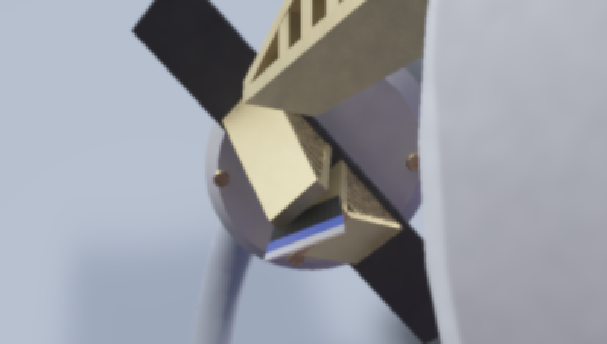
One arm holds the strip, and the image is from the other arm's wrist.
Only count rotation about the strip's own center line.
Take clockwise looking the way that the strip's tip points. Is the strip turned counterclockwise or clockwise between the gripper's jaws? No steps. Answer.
counterclockwise

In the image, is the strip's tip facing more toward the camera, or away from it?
toward
